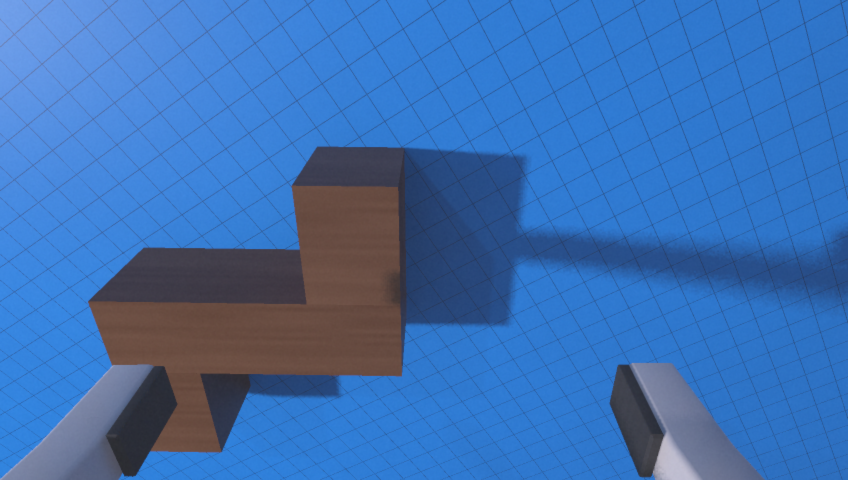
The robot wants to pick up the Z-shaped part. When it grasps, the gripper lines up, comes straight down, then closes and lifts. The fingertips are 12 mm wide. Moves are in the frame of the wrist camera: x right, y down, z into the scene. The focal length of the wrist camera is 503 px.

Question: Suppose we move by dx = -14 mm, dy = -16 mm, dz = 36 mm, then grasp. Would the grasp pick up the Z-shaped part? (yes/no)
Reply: no

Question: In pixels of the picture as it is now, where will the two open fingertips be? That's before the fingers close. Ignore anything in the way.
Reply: (187, 294) and (518, 292)
